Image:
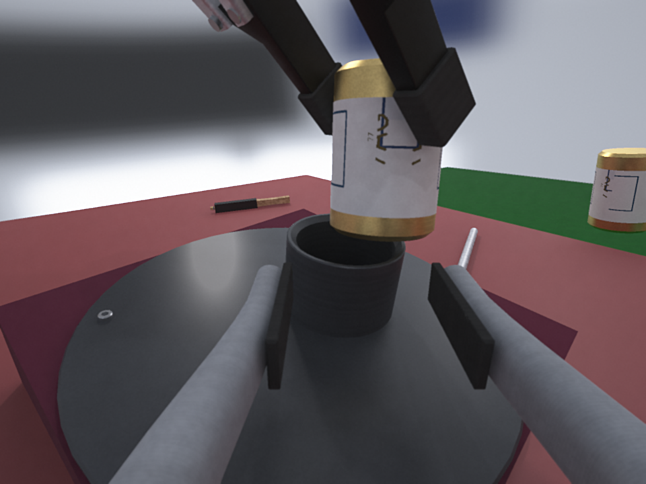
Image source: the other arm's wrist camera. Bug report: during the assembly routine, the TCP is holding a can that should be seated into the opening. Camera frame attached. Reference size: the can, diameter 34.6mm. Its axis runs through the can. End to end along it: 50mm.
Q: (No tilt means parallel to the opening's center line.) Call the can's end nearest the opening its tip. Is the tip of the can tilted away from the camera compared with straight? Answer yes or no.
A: no
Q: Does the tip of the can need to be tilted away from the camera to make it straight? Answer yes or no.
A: yes
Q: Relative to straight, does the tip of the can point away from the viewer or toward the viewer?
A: toward
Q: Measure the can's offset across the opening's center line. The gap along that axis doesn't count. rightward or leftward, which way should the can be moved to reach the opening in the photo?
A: leftward
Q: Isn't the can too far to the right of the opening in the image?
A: Yes
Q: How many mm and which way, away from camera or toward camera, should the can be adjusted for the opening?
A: 4.2 mm away from the camera.
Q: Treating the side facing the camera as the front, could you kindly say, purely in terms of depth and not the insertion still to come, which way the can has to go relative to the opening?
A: Toward the back
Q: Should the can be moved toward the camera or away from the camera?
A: away from the camera
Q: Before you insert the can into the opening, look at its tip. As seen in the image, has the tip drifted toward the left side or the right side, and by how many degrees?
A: The right side, 5 degrees
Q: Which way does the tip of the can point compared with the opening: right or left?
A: Right
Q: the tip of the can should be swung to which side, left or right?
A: left
